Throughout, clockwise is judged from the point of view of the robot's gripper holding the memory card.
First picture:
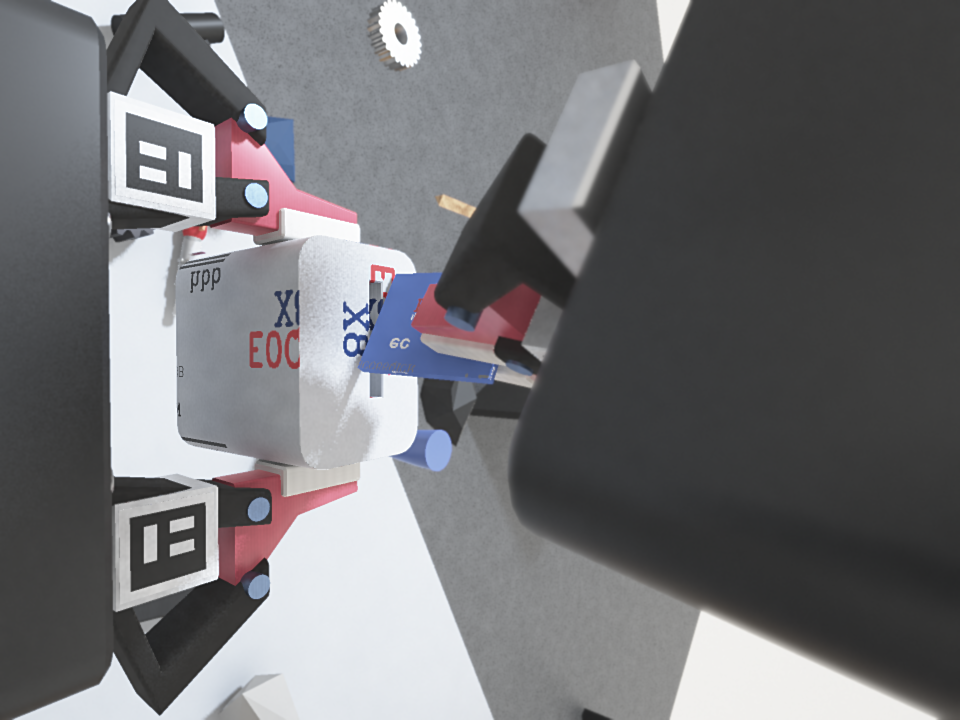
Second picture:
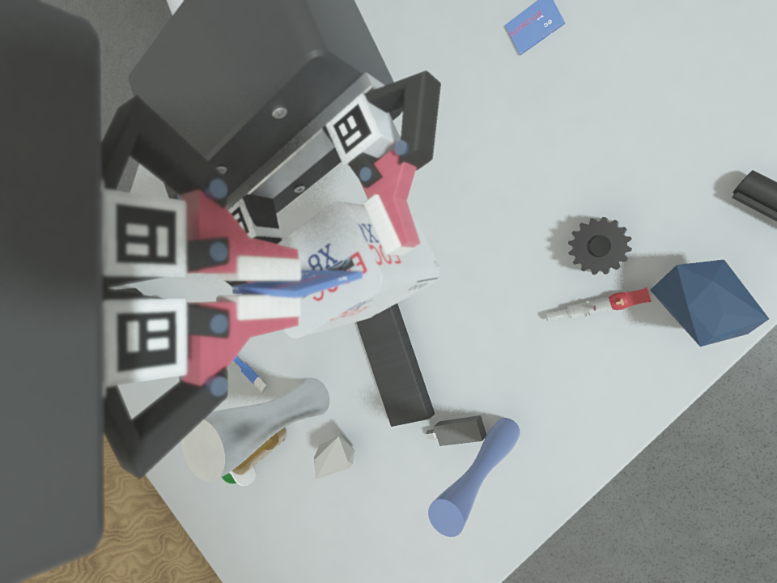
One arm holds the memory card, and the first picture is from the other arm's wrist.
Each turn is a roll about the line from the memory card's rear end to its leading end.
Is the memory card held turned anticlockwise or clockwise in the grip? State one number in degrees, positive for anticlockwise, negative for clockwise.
-3
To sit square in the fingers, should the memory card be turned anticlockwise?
Yes
